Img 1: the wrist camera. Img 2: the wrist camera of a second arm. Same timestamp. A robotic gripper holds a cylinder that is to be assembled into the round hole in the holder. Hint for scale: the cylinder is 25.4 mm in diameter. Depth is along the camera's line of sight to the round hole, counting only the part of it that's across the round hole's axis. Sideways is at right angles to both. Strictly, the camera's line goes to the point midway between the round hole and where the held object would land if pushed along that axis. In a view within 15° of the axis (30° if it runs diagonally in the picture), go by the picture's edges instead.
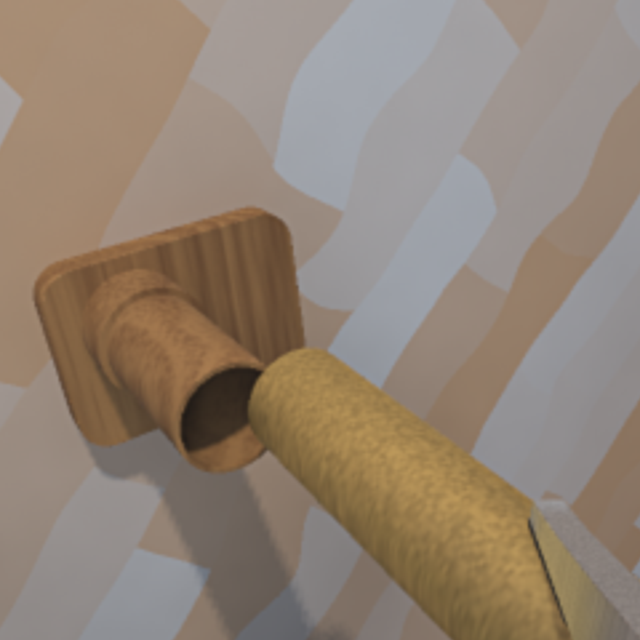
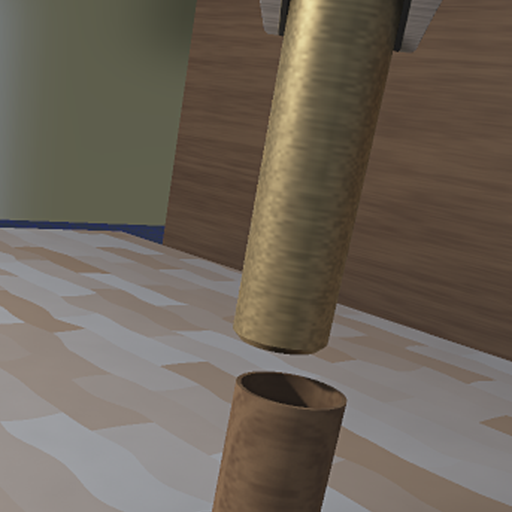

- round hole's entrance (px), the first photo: [232, 418]
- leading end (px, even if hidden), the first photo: [295, 397]
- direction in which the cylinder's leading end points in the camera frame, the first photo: [-0.49, -0.41, 0.76]
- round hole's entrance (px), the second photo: [291, 389]
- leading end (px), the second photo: [278, 342]
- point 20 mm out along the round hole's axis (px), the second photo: [307, 313]
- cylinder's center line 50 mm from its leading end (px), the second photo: [317, 146]
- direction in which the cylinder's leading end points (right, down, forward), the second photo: [-0.14, 0.92, 0.37]
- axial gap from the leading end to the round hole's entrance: 9 mm
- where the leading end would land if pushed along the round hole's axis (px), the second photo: [272, 372]
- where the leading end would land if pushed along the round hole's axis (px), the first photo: [277, 382]
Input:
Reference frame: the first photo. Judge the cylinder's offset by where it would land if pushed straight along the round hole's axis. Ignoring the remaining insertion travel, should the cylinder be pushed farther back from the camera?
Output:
No.
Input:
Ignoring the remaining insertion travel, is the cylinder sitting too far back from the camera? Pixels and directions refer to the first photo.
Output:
Yes.
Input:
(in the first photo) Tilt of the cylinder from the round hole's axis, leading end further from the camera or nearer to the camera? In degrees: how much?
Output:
further, 1°
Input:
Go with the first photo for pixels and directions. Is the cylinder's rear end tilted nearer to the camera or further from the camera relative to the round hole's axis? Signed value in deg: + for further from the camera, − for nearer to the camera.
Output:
-1
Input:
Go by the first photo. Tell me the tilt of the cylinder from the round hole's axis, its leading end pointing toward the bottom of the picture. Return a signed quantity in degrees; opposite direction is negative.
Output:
-1
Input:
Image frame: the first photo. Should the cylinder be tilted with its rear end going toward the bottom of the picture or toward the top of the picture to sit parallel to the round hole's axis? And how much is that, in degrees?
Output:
up, 1°
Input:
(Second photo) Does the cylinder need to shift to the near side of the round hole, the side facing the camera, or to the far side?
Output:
near
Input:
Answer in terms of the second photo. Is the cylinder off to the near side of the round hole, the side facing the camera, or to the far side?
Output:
far
